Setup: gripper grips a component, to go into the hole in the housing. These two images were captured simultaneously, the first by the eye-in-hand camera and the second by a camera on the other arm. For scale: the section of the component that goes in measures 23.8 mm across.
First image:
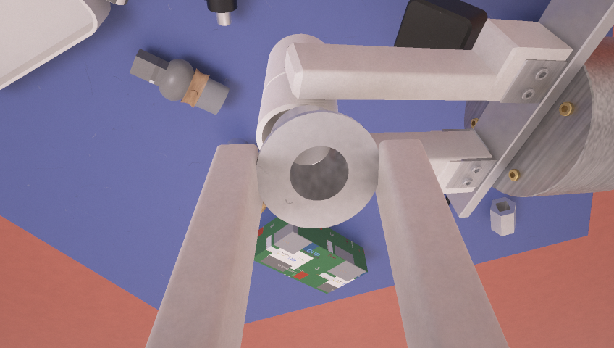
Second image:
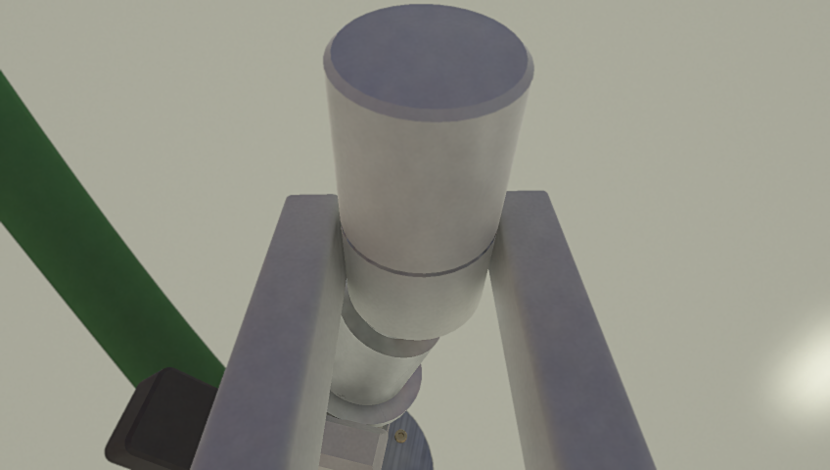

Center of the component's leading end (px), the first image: (307, 142)
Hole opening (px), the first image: (298, 139)
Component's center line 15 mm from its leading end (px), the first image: (314, 161)
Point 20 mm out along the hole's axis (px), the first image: (296, 181)
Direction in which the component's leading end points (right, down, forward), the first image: [-0.12, -0.40, 0.91]
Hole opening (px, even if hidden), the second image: (415, 279)
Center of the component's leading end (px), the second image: (392, 308)
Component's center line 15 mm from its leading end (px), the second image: (370, 344)
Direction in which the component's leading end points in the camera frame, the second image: [0.37, -0.66, -0.65]
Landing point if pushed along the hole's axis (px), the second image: (392, 289)
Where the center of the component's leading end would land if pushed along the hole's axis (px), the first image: (307, 129)
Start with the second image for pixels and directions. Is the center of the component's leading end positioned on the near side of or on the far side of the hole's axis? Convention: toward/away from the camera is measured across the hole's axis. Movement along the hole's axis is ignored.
Near side
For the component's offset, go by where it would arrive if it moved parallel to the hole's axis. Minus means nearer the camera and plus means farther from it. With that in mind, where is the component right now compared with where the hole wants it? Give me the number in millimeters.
-2.5 mm
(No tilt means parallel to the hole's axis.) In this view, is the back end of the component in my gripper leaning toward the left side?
Yes
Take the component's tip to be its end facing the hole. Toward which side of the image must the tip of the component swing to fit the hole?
Left
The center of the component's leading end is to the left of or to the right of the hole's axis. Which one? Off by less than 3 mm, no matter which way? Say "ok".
Left
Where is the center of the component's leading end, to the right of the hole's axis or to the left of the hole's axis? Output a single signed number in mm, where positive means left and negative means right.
4.6
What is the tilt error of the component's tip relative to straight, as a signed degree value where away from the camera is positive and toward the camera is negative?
+5.1°
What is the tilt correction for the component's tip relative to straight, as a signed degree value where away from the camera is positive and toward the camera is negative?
-5.1°
